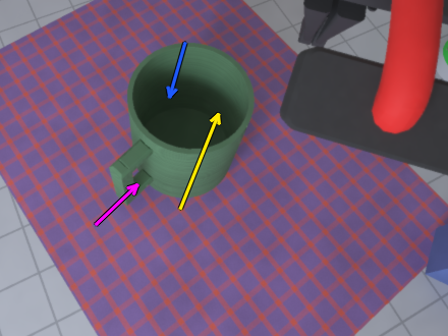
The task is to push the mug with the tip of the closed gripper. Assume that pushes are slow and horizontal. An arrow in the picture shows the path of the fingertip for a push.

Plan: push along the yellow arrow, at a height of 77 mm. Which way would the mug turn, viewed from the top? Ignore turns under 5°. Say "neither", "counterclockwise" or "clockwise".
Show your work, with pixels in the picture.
The push goes from (180, 208) to (218, 114).
In the picture, it goes mostly up.
The center of mass is at (180, 135). Projected to the push's height, it's at (183, 113).
The push's line passes right of the center of mass.
Pushing up, right of the center of mass, turns it counterclockwise.
Answer: counterclockwise
